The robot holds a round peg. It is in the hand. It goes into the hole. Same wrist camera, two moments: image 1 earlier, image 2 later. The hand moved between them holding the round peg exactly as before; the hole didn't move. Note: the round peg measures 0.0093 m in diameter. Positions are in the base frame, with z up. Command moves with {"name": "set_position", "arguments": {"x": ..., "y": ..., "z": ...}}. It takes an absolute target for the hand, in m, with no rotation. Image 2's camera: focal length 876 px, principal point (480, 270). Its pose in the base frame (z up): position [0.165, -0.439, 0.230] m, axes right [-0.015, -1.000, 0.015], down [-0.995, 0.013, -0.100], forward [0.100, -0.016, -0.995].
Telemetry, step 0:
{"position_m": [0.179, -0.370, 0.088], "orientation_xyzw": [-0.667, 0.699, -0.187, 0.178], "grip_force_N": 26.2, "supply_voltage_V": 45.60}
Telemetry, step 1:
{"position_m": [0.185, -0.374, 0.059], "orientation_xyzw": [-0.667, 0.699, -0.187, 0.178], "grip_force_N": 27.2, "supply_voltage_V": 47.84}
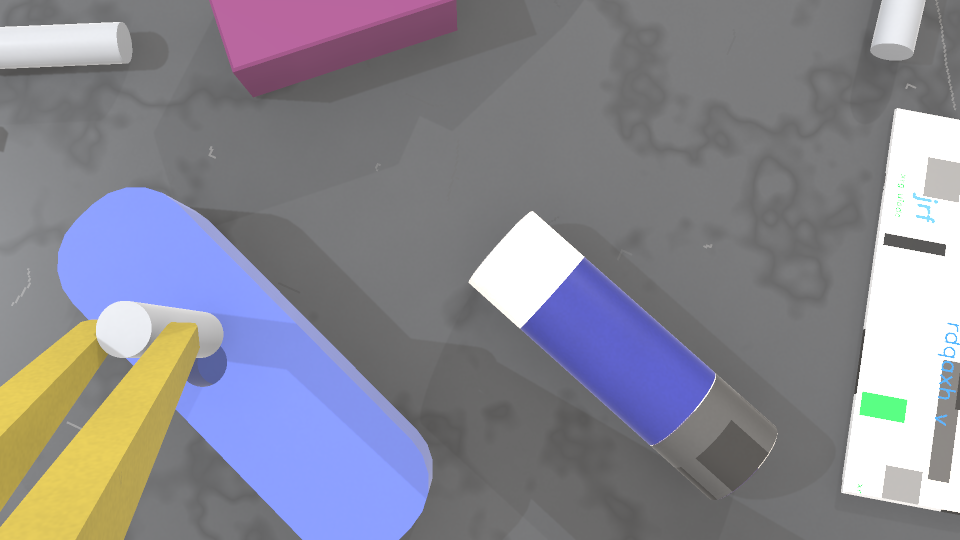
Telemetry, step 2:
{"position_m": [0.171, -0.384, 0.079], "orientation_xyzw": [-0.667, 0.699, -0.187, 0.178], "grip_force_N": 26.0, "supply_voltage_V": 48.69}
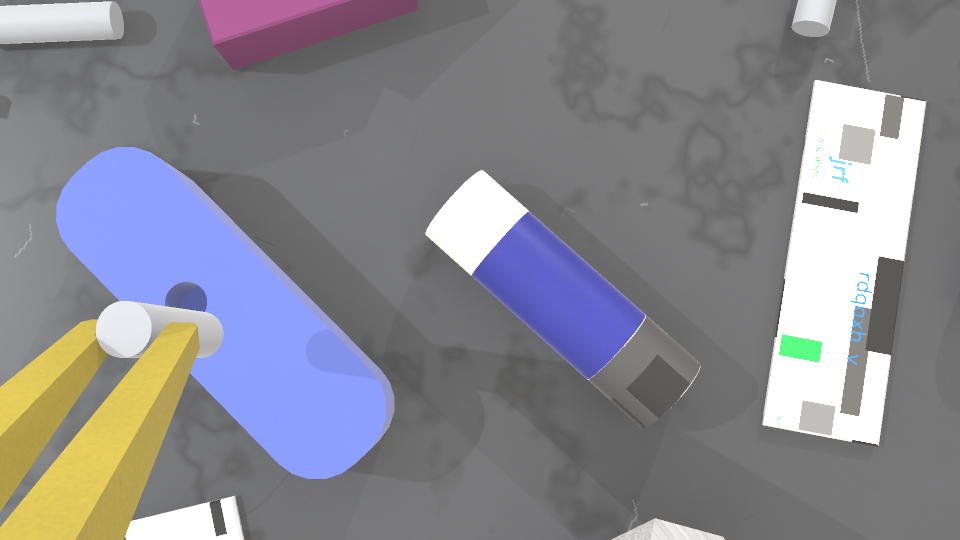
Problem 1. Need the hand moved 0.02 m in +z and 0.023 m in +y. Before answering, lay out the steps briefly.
Now at [0.171, -0.384, 0.079]
Move by [0.000, 0.023, 0.020]
x: 0.171 + 0.000 = 0.171
y: -0.384 + 0.023 = -0.361
z: 0.079 + 0.020 = 0.099
Answer: {"name": "set_position", "arguments": {"x": 0.171, "y": -0.361, "z": 0.099}}

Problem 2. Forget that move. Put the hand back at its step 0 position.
{"name": "set_position", "arguments": {"x": 0.179, "y": -0.370, "z": 0.088}}
